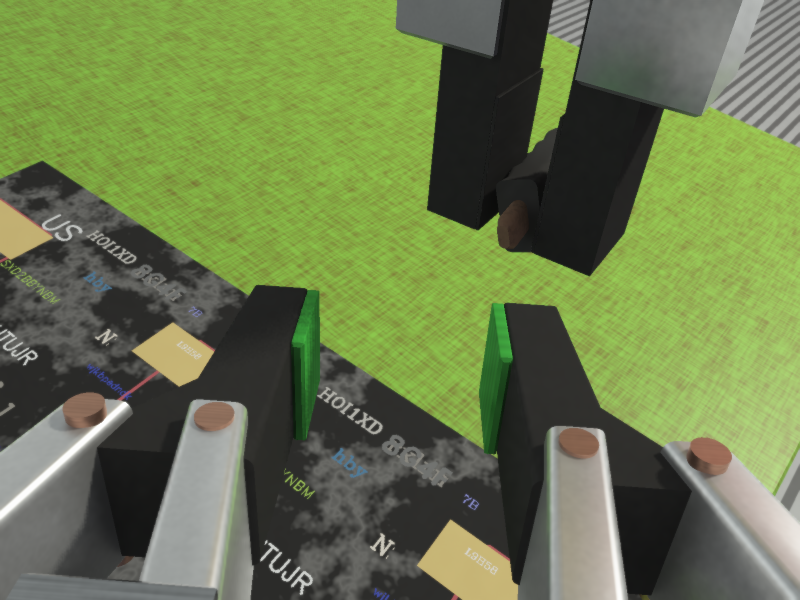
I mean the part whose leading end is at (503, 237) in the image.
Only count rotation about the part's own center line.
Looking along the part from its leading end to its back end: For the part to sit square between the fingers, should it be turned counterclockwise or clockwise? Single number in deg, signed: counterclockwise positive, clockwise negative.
-20
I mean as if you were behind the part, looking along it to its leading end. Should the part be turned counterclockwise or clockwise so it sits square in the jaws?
Counterclockwise
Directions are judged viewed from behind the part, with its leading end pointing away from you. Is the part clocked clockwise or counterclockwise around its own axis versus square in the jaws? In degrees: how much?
Clockwise, 20°
